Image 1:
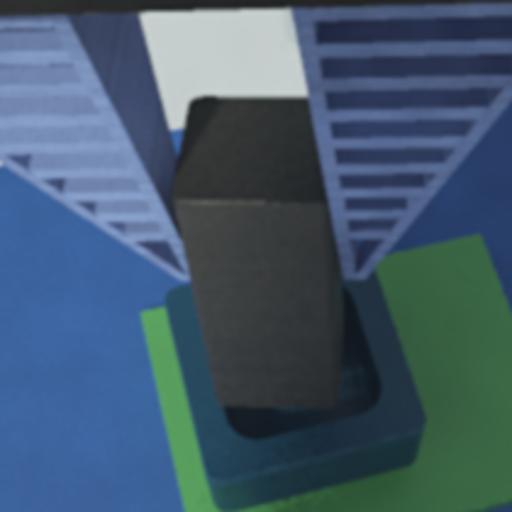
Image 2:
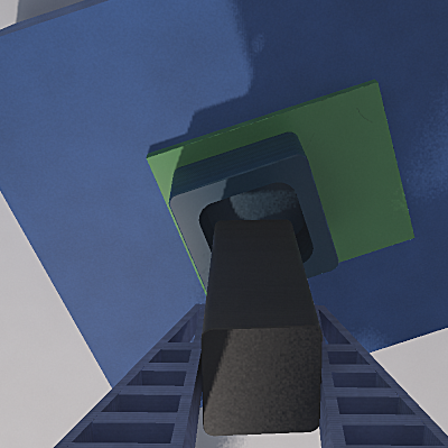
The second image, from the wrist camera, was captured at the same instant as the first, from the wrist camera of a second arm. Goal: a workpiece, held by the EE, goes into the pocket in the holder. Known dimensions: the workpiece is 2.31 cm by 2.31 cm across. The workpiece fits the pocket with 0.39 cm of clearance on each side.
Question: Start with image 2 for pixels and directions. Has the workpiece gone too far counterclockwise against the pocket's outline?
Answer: No

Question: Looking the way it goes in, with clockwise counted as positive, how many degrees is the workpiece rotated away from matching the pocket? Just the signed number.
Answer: +18.0

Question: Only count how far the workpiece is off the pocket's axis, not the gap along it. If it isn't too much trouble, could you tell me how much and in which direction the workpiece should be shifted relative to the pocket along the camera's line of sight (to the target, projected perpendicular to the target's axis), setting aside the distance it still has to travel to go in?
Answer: 3 mm toward the camera

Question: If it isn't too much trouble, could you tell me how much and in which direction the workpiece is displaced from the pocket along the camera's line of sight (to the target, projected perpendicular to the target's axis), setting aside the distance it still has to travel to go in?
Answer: 3 mm away from the camera

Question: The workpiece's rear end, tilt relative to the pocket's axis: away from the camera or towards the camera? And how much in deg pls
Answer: Towards, 9.9°

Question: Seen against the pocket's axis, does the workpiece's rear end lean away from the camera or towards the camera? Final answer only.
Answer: Towards

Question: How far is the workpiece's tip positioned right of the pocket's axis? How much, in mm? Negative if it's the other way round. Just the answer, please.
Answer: -2

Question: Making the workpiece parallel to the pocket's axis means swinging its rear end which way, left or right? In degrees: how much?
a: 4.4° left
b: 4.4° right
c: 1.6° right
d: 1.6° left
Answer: c

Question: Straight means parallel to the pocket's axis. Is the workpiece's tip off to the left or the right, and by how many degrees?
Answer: The right, 1.6°
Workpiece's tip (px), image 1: x=281, y=357
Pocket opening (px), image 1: x=291, y=357
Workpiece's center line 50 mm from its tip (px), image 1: x=258, y=164
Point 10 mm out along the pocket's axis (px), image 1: x=290, y=333
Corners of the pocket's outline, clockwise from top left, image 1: x=198, y=308, x=345, y=274, x=389, y=407, x=233, y=446
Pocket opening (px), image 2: x=257, y=234
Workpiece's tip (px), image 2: x=253, y=256
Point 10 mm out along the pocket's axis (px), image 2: x=260, y=254
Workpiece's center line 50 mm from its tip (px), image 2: x=261, y=369
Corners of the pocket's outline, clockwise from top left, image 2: x=193, y=209, x=291, y=177, x=317, y=258, x=226, y=288
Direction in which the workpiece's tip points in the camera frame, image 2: [-0.05, -0.16, 0.99]
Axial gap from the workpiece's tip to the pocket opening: 6 mm
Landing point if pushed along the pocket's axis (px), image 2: x=252, y=243
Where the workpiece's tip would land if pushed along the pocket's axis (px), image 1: x=282, y=371
